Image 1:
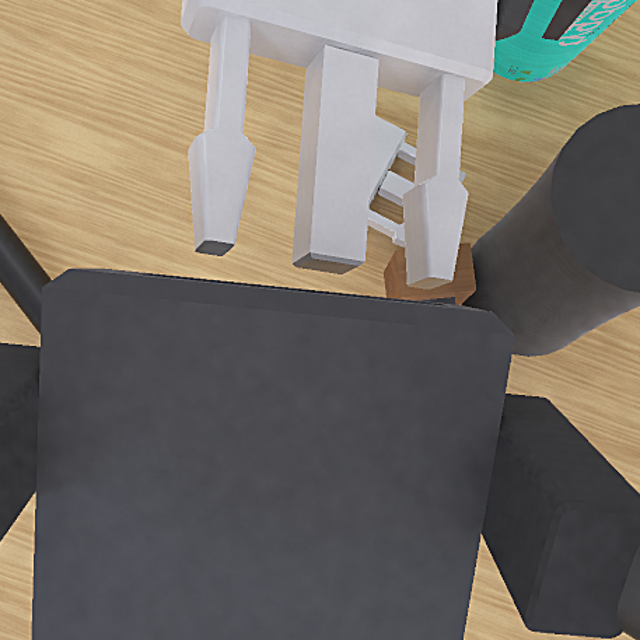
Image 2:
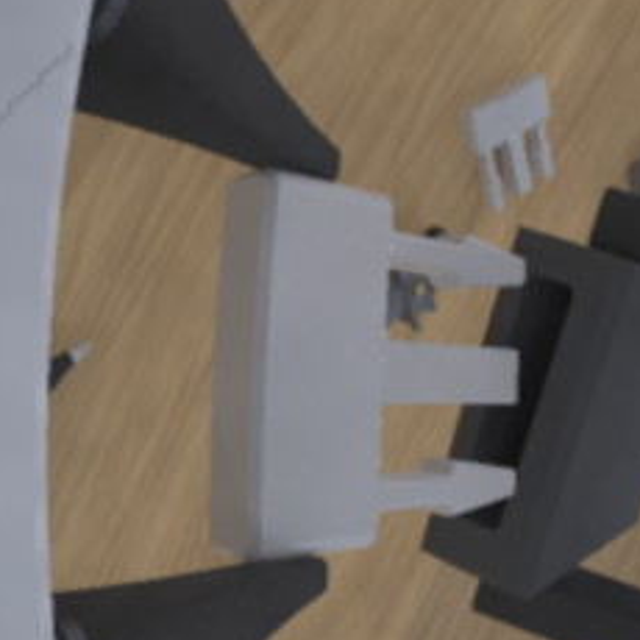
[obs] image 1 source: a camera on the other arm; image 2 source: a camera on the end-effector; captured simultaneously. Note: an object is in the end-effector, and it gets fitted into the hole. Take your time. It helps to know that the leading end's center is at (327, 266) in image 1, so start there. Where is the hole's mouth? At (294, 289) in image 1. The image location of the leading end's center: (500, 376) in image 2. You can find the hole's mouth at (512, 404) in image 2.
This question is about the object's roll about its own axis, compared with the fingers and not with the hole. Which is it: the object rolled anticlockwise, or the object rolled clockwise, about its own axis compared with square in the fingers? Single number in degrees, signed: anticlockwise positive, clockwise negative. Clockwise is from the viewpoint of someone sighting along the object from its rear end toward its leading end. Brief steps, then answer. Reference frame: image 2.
Across its leading end, its midline runs from (495, 492) to (507, 259)
Square in the fingers, that would run from (500, 493) to (502, 259)
So it's rolled about 3° clockwise
Answer: -3
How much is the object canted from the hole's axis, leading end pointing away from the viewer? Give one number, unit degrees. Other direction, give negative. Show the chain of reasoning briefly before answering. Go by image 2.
If it were straight, the object would be seen about 25° from end-on
It's seen about 39° from end-on
Its rear end leans 39 - 25 = 14° away from the viewer, so its leading end points toward the viewer
Answer: -14
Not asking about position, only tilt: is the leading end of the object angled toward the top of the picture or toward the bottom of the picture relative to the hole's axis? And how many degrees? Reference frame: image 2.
down, 5 deg
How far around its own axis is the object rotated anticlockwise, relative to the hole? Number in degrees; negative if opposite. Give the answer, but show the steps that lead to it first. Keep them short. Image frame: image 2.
Across its leading end, its midline runs from (495, 492) to (507, 259)
Matched to the hole, that would run from (469, 483) to (535, 263)
So it's rolled about 18° anticlockwise
Answer: 18
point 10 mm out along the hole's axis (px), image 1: (303, 203)
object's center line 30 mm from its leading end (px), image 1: (344, 27)
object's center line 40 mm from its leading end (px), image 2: (261, 365)
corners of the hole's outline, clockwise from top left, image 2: (529, 271), (576, 287), (497, 533), (454, 513)
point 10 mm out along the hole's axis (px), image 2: (481, 409)
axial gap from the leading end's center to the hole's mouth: 3.1 mm
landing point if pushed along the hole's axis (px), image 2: (510, 375)
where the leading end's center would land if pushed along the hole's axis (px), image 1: (324, 292)
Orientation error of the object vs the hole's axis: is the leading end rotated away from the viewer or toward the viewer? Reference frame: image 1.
toward
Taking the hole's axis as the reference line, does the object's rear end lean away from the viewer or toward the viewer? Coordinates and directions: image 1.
away
